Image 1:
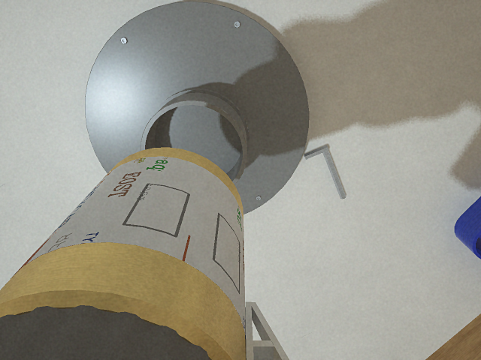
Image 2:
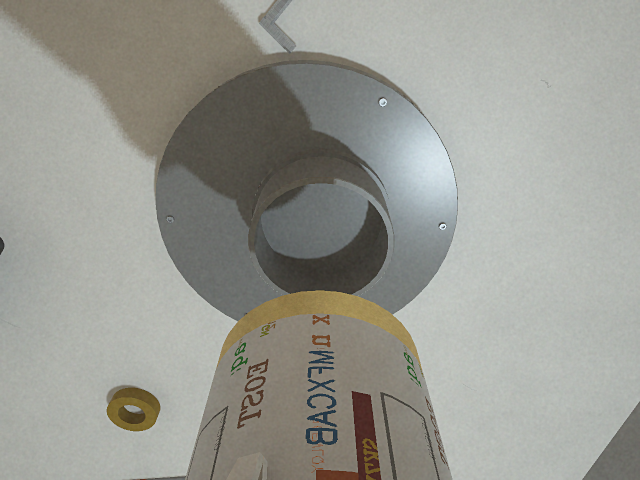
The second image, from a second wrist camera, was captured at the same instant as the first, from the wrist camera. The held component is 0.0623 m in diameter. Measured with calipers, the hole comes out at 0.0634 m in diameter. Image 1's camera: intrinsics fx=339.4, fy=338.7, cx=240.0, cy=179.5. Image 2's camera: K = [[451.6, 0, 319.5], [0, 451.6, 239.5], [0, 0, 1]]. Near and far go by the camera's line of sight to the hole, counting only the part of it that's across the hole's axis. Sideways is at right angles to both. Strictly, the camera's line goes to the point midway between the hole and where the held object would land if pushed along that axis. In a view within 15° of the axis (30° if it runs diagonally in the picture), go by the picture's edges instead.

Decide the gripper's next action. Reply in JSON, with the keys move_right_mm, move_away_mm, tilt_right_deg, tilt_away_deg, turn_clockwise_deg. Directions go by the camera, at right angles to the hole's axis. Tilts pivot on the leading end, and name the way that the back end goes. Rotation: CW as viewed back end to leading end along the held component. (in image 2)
{"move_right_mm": 0.2, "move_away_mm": 0.5, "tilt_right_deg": 0, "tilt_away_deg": 0, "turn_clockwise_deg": 0}
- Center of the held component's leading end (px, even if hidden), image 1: [171, 213]
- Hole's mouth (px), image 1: [194, 153]
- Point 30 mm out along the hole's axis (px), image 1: [187, 171]
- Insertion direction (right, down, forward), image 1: [0.00, -0.40, 0.92]
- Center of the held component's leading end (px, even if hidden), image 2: [319, 368]
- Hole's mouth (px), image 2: [321, 246]
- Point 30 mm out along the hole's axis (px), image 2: [320, 281]
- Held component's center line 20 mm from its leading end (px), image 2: [318, 420]
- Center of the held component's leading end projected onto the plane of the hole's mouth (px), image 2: [320, 245]
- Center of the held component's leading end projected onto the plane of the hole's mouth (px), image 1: [194, 153]
